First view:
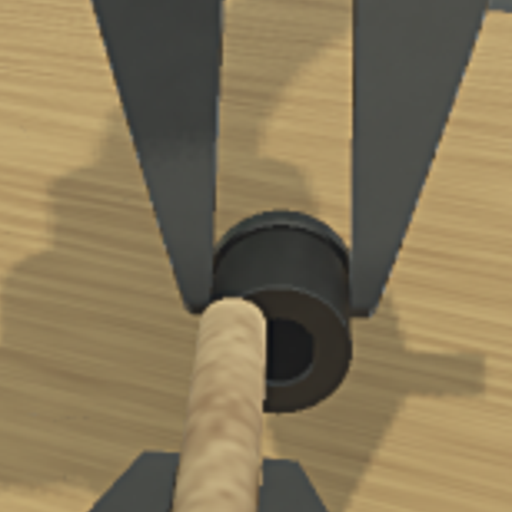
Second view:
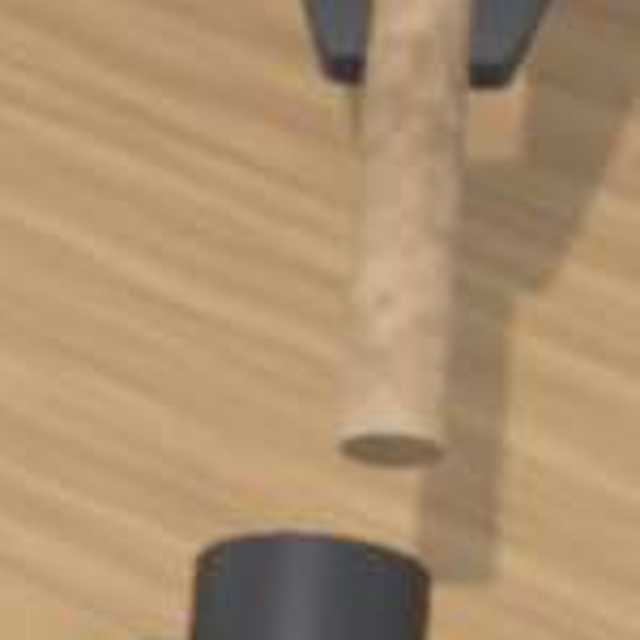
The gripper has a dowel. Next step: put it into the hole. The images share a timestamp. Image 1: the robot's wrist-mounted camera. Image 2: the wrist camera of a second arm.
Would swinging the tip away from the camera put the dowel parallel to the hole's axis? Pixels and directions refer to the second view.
No

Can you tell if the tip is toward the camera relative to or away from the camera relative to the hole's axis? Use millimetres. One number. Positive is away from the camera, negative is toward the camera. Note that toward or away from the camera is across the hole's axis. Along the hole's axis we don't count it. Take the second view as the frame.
-10.1
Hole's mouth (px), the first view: (278, 352)
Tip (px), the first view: (232, 329)
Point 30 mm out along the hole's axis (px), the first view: (275, 448)
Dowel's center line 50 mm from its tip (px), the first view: (216, 501)
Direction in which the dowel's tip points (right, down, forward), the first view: [0.05, -0.55, 0.84]
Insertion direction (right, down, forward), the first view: [0.06, -0.57, 0.82]
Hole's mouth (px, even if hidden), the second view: (313, 569)
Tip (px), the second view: (391, 451)
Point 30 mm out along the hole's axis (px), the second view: (334, 310)
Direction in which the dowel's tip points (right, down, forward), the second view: [-0.07, 0.98, -0.17]
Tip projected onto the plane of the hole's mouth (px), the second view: (385, 545)
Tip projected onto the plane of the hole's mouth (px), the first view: (235, 300)

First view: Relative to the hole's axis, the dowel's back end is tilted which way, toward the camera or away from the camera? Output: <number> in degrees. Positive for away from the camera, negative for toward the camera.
-1.8

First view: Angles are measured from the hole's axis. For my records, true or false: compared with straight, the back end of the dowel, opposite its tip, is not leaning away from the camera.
True

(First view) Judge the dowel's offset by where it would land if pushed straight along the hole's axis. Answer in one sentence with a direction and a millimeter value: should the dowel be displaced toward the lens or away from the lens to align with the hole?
It should be displaced 9.6 mm away from the lens.

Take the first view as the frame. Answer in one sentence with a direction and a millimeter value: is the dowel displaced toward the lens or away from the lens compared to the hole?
It is displaced 9.6 mm toward the lens.
